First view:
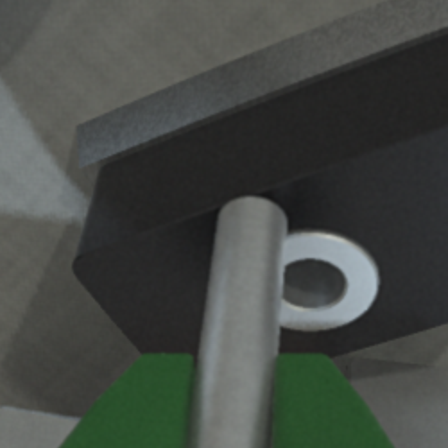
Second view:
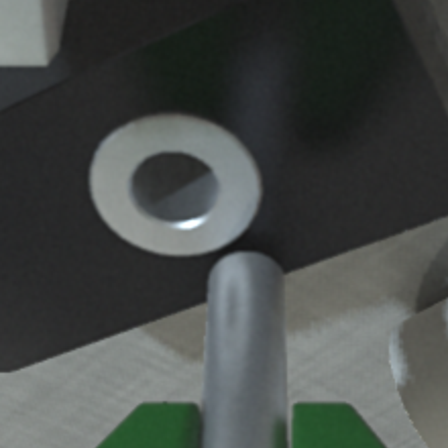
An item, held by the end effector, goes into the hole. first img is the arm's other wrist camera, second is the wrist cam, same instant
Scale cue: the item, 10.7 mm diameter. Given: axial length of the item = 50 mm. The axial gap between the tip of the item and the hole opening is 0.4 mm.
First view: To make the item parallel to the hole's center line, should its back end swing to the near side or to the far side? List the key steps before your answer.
If it were straight, the item would be seen about 41° from end-on
It's seen about 44° from end-on
Its back end leans 44 - 41 = 3° to the far side, so its leading end points to the near side
So: near side
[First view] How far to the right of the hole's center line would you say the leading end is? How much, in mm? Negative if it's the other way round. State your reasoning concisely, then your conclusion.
Leading end at (253,218), hole at (310,285)
Gap along the axis ≈ 0.4 mm
Pushed straight in, it lands at (253,216)
Its miss has a component of 59.3 px left
Scale that way ≈ 6.16 px/mm
Offset = 59.3 / 6.16 = 9.6 mm
So: -9.6
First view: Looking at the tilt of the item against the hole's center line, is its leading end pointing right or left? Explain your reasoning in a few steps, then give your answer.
Leading end at (253,218)
30 mm back along its center line: (236,372)
If it were straight, that would be at (242,365)
The difference has a component of 6.4 px left
At about 7.47 px/mm, that's 6.4 / 7.47 = 0.9 mm
Its back end leans asin(0.9 / 30) = 2° that way, so its leading end points right
So: right
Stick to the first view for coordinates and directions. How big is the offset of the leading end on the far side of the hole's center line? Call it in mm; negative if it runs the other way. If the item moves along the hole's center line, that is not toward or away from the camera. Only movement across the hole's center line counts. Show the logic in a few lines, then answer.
The first view: leading end at (253,218), hole at (310,285)
The second view: leading end at (247,278), hole at (174,190)
Let g be the gap along the axis, d the offset away from the first view's camera, and s the offset to the right in the first view
s ≈ -9.6 mm
In the first view it looks -10.5 mm out along the axis: 0.71 g + 0.71 d + 0.03 s = -10.5
In the second view it looks 10.6 mm out along the axis: 0.6 g - 0.79 d + 0.15 s = 10.6
Solving: g = 0.5 mm, d = -14.9 mm
So: -14.9
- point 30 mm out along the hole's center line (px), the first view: (309,431)
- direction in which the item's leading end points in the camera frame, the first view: [0.04, -0.70, 0.71]
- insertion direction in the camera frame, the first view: [0.01, -0.66, 0.75]
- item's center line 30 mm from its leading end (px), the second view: (243,433)
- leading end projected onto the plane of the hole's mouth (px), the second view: (247,276)
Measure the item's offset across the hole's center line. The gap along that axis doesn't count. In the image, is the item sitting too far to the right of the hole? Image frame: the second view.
Yes
